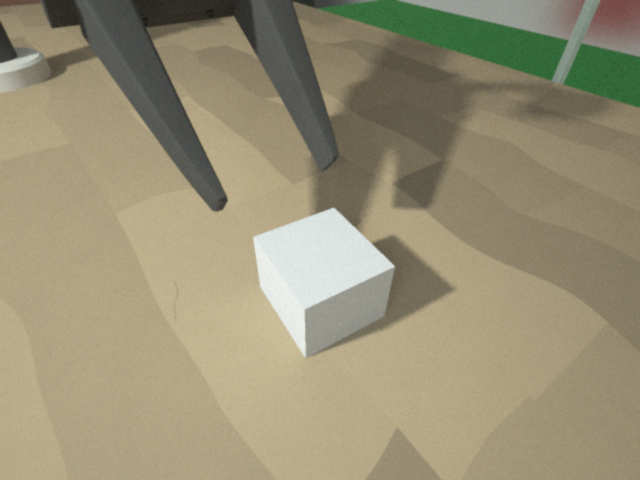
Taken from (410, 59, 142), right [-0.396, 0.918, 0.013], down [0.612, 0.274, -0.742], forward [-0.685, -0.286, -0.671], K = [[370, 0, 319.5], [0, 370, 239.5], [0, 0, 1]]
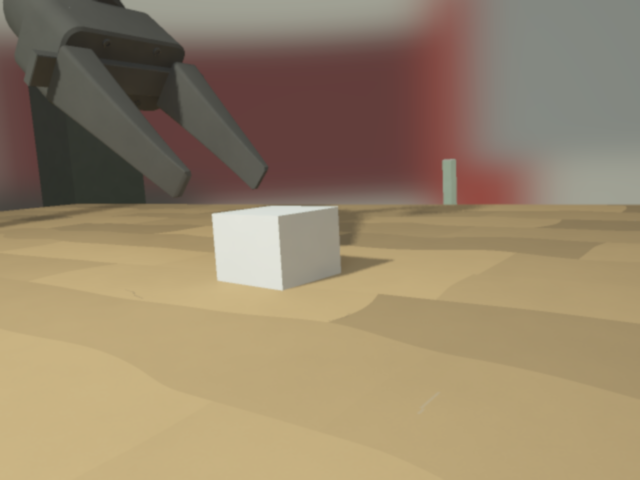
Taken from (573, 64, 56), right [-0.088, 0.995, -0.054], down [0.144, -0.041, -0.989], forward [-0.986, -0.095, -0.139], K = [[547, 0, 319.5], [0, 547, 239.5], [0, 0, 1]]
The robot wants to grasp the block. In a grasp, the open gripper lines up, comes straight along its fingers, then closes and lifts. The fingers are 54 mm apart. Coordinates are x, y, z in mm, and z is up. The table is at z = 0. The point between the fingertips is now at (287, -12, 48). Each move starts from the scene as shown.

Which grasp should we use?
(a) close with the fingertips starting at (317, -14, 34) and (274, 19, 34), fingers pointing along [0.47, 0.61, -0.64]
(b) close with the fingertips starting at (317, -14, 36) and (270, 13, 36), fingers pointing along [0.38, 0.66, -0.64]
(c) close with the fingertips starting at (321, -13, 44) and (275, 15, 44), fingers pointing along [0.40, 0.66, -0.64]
(a)

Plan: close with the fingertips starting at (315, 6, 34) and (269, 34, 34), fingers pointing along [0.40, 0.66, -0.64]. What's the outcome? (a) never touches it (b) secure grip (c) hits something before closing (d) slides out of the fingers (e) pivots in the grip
c

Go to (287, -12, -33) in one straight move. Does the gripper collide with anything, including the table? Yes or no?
Yes

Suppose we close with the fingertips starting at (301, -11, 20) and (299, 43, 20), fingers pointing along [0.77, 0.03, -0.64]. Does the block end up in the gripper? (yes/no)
no

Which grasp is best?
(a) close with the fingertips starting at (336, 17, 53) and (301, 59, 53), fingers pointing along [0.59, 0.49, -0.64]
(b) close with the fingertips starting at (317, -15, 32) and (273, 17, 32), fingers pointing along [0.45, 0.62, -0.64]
(b)
